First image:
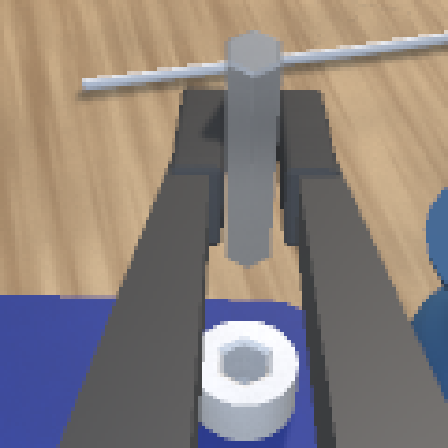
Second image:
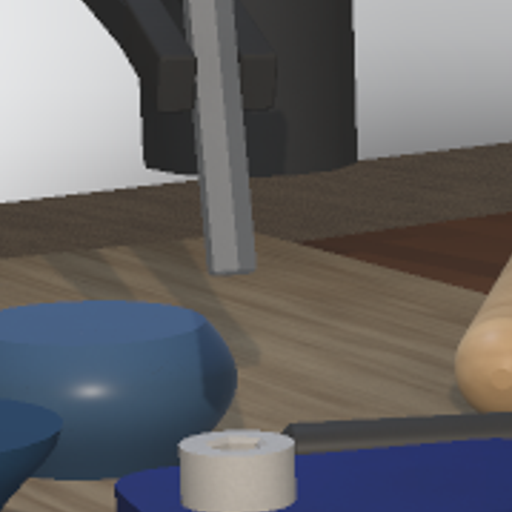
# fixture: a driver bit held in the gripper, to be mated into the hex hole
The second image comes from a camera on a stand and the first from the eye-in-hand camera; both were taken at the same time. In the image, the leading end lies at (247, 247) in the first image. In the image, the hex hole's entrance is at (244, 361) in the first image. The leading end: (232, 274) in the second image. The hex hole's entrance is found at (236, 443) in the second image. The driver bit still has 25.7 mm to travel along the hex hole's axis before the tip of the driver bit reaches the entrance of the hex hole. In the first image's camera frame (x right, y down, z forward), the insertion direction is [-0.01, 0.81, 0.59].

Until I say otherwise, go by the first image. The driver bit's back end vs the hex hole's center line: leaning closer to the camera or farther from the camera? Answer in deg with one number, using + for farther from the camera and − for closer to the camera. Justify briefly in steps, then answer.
Leading end at (247, 247)
30 mm back along its center line: (251, 121)
If it were straight, that would be at (253, 82)
The difference has a component of 33.8 px closer to the camera
At about 4.79 px/mm, that's 33.8 / 4.79 = 7.1 mm
Its back end leans asin(7.1 / 30) = 14° that way, so its leading end points farther from the camera
So: -14

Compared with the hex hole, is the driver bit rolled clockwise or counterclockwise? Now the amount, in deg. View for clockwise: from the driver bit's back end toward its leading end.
0°

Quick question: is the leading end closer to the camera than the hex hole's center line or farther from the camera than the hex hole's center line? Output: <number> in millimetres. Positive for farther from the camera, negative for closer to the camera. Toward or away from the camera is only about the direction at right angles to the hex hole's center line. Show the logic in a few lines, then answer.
The first image: leading end at (247, 247), hex hole at (244, 361)
The second image: leading end at (232, 274), hex hole at (236, 443)
Let g be the gap along the axis, d the offset away from the first image's camera, and s the offset to the right in the first image
s ≈ -0.2 mm
In the first image it looks 16.1 mm out along the axis: 0.63 g + 0.78 d = 16.1
In the second image it looks 25.0 mm out along the axis: 0.97 g - 0.22 d - 0.06 s = 25.0
Solving: g = 25.7 mm, d = -0.1 mm
So: -0.1
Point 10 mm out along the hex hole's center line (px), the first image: (246, 319)
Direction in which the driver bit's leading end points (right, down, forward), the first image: [0.00, 0.64, 0.76]
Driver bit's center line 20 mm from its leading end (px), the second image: (220, 139)
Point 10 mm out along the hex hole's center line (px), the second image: (234, 378)
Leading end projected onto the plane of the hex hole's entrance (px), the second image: (238, 442)
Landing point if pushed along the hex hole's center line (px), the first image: (243, 362)

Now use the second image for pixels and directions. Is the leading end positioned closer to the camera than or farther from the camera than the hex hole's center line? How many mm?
0.3 mm farther

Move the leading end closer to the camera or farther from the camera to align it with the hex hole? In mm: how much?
0.3 mm closer
